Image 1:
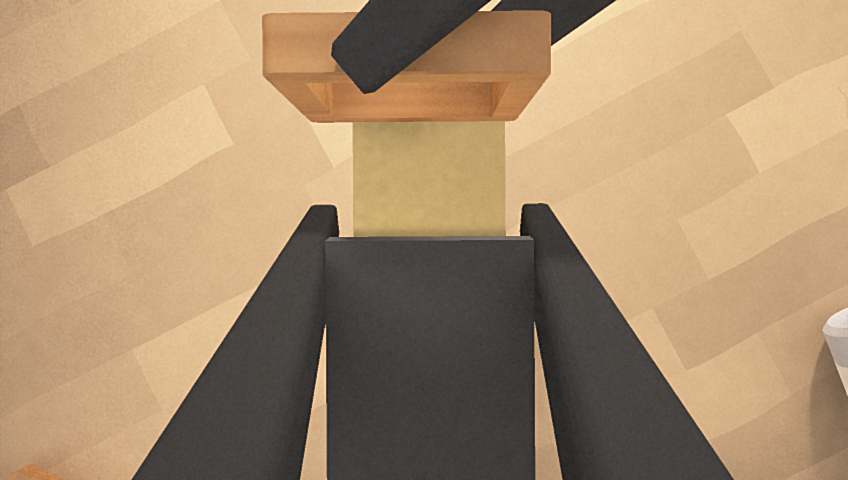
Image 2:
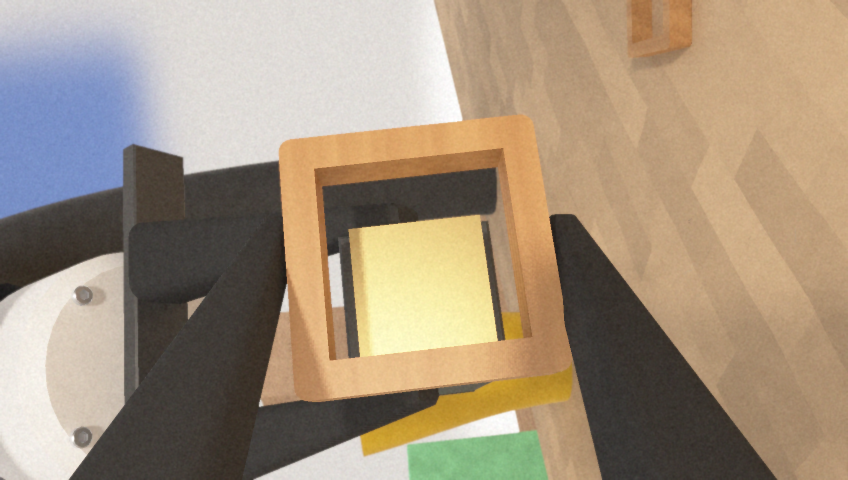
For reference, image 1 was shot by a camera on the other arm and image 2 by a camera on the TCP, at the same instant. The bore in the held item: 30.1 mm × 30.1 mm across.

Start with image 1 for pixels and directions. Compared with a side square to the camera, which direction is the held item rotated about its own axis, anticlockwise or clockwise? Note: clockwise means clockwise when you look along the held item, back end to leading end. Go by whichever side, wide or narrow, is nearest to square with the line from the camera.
Clockwise
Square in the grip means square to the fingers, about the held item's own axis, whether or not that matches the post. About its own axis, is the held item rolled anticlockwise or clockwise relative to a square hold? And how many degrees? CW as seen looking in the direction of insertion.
Anticlockwise, 6°
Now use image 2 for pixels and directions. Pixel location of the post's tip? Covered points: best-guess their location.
[421, 286]
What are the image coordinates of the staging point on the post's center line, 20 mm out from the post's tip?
[421, 260]
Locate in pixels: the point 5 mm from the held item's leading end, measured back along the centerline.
[419, 255]
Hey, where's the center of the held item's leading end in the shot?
[420, 262]
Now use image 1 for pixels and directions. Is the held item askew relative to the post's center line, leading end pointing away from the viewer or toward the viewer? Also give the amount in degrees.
0°
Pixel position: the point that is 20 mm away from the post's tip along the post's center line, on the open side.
[428, 14]
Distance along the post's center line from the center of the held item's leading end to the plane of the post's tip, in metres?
0.0052 m
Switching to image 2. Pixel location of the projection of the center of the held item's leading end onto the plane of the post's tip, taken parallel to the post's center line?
[420, 269]
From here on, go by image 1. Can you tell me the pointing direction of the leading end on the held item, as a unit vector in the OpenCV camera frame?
[0.01, 1.00, 0.01]
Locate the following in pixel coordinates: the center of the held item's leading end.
[410, 102]
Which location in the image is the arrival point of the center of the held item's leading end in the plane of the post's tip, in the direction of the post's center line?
[410, 133]
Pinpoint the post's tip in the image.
[428, 133]
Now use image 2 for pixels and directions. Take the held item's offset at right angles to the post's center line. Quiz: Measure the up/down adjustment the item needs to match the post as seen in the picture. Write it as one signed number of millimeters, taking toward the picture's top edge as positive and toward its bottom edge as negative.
-3.1 mm
